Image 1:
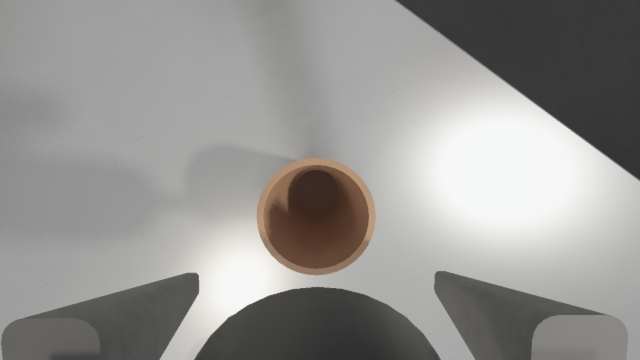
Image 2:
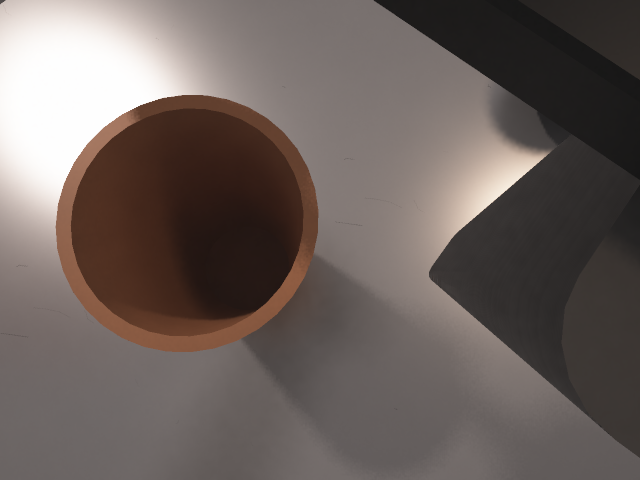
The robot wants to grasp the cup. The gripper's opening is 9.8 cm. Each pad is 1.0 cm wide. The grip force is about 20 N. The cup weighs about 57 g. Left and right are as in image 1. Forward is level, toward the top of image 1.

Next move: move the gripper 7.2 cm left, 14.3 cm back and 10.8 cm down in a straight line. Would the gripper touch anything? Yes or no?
No
